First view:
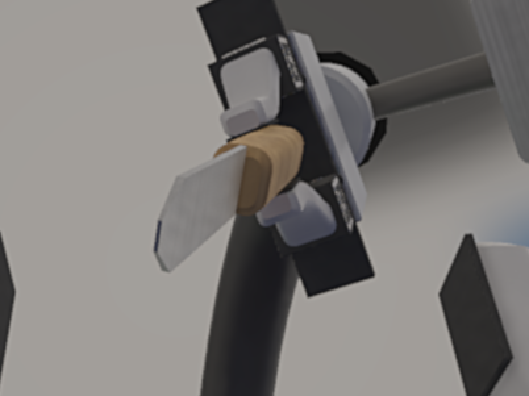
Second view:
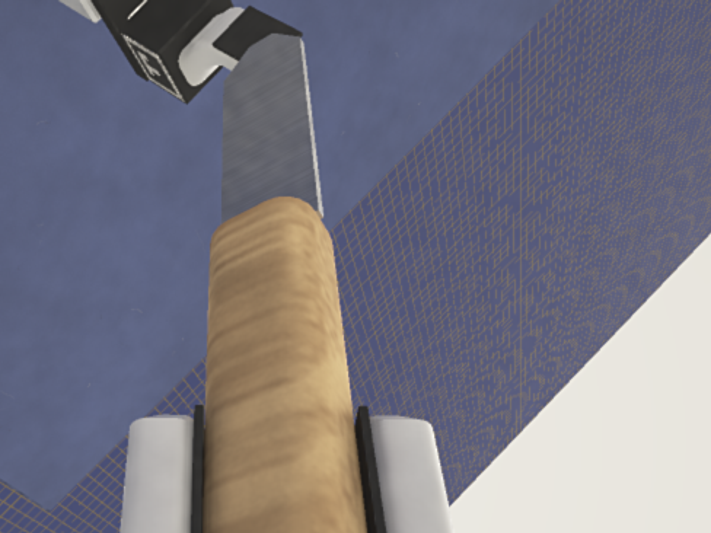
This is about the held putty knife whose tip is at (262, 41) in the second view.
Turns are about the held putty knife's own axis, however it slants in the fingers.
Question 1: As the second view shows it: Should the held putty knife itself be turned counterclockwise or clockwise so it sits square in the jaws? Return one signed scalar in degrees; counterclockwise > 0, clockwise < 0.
-32
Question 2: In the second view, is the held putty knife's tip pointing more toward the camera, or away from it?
Away
